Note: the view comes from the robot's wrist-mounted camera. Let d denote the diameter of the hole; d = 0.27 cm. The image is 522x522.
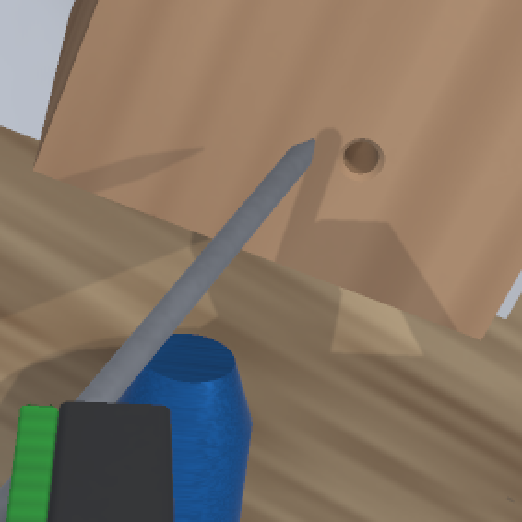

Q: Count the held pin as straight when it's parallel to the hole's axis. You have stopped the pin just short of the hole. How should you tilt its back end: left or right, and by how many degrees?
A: Right, 22°
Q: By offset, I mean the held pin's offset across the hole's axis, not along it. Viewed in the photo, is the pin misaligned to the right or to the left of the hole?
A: Left
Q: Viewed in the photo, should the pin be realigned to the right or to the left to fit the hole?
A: Right
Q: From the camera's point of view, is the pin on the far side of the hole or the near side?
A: The near side
